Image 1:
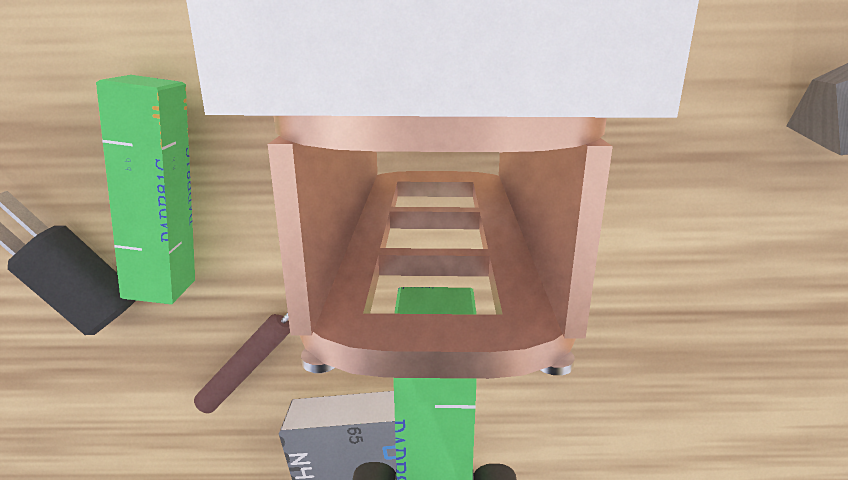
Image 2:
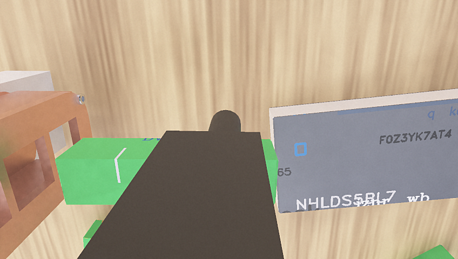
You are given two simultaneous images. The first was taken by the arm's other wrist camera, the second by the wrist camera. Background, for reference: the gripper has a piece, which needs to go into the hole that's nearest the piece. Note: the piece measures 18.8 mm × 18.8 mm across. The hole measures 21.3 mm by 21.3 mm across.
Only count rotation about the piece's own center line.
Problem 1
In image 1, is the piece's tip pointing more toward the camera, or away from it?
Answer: Toward

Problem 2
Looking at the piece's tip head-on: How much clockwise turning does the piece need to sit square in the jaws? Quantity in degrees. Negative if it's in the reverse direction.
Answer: 0
